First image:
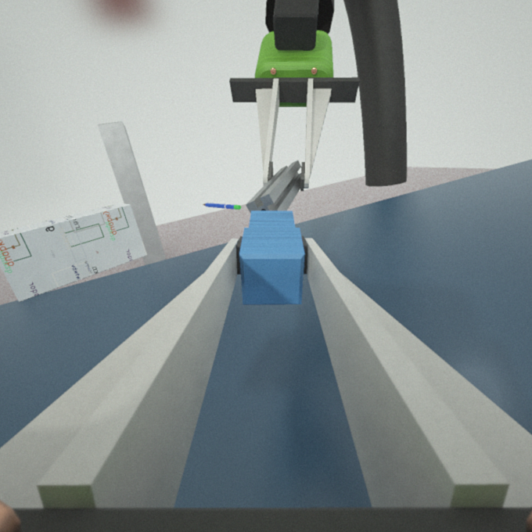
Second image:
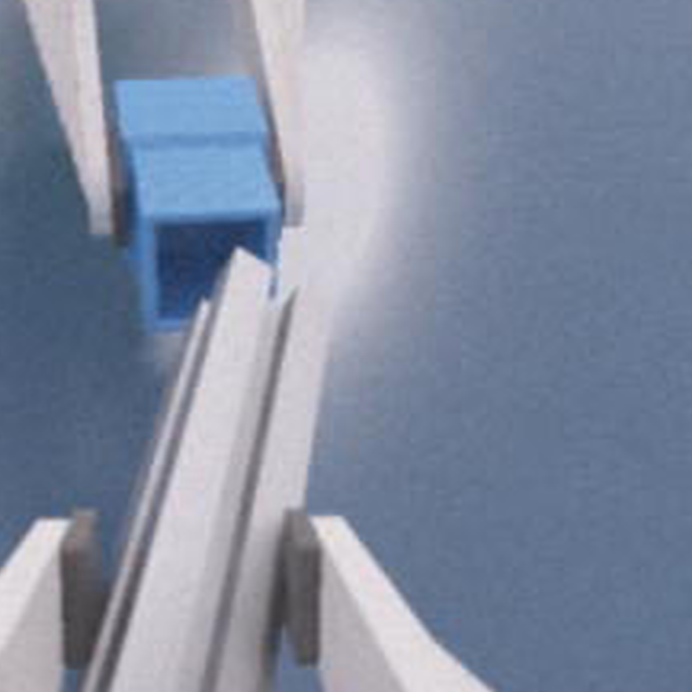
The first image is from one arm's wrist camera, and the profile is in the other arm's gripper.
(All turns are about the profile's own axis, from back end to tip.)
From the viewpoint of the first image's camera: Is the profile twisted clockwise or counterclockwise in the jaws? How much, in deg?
Counterclockwise, 29°
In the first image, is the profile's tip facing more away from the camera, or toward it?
Toward
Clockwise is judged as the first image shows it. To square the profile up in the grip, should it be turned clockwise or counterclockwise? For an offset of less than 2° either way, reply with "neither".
Clockwise
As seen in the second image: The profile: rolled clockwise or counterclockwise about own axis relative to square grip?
Clockwise
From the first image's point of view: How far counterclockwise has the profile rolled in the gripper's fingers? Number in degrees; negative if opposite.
+29
